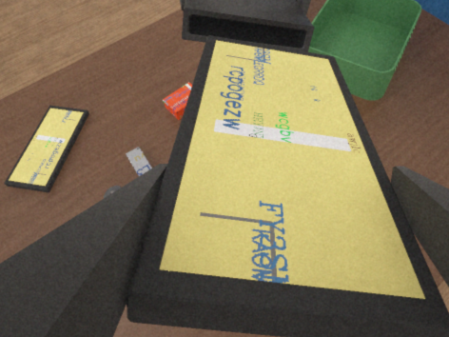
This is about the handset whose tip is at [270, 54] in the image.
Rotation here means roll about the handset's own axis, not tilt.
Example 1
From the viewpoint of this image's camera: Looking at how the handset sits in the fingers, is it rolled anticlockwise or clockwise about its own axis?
Clockwise
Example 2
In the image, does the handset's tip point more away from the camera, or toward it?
Away
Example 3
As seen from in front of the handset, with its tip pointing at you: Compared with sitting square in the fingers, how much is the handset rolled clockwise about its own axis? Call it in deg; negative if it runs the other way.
-9
